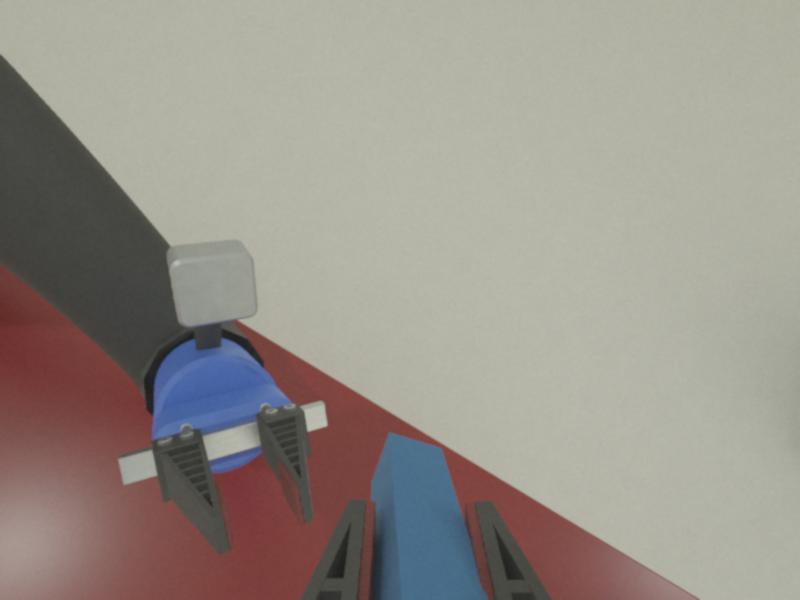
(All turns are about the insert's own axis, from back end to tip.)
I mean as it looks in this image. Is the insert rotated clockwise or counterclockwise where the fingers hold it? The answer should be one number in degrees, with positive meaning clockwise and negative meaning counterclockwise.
18
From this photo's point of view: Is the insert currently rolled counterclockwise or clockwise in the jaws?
Clockwise
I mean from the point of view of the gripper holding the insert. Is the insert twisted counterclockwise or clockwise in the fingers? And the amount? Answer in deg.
18° clockwise
